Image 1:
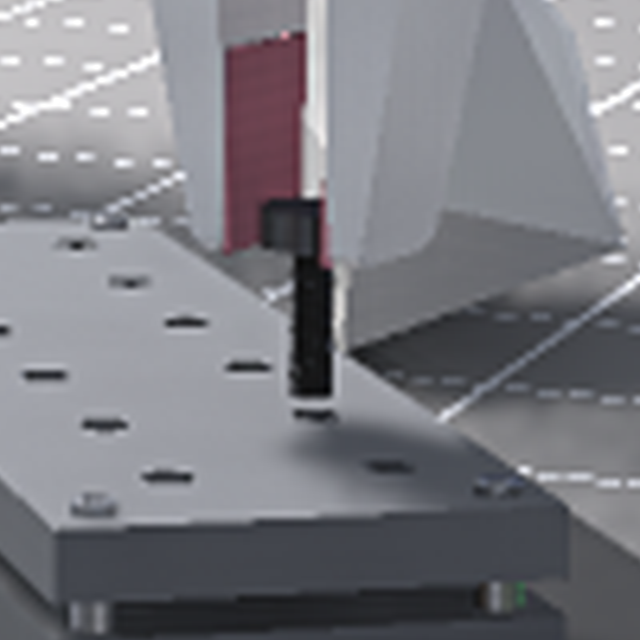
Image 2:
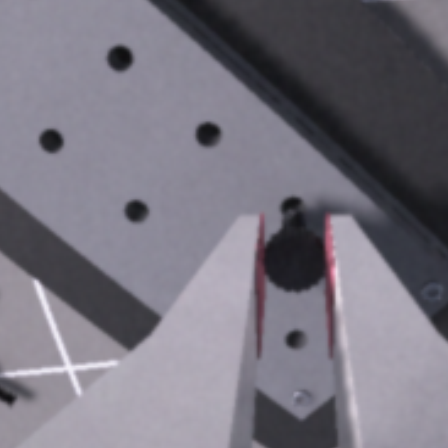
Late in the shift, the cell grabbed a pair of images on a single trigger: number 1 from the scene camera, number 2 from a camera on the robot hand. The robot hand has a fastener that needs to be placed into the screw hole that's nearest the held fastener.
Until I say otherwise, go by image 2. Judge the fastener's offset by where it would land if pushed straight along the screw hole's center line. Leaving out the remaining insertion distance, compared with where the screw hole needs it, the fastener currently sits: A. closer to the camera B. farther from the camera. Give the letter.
B

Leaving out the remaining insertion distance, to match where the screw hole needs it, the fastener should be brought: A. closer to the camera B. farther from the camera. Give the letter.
A

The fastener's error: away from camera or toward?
Away from the camera.
